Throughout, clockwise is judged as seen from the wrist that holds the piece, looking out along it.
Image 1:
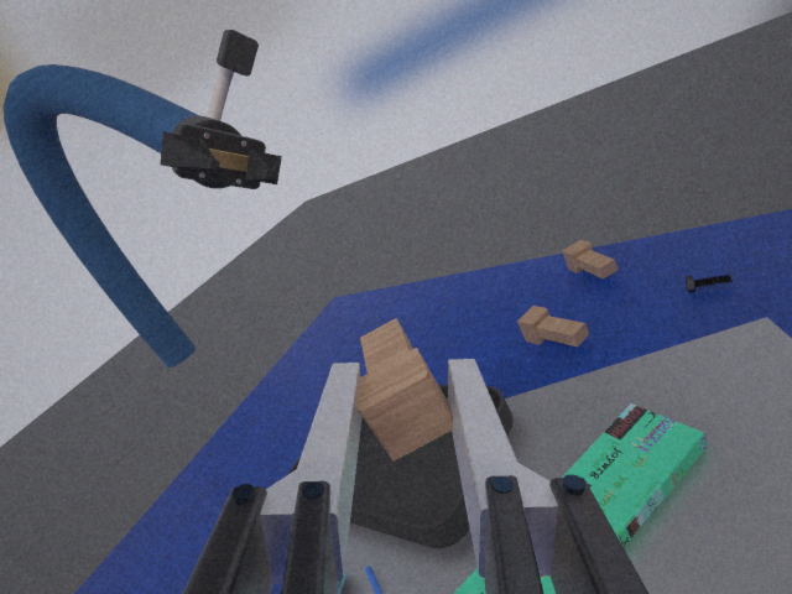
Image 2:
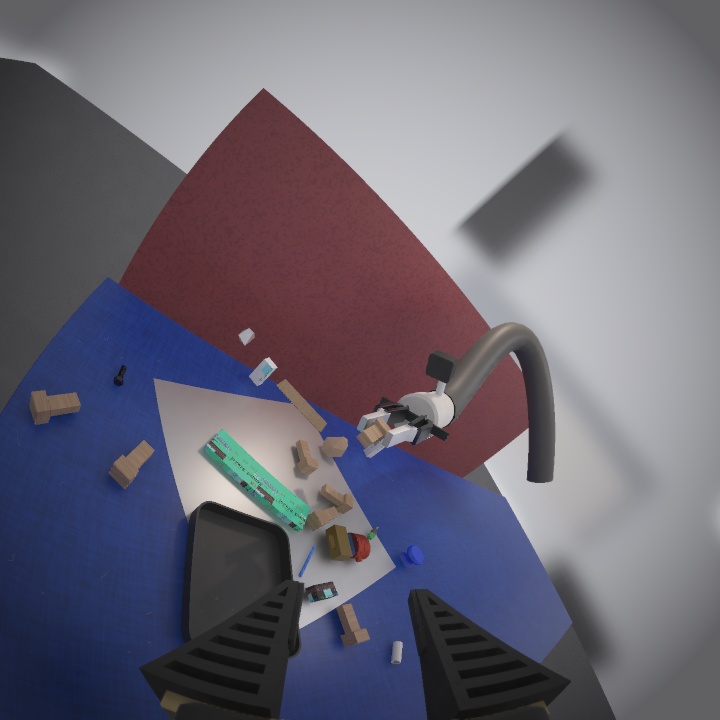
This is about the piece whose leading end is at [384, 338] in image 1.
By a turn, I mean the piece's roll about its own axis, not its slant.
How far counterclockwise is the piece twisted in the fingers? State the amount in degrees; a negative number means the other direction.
25
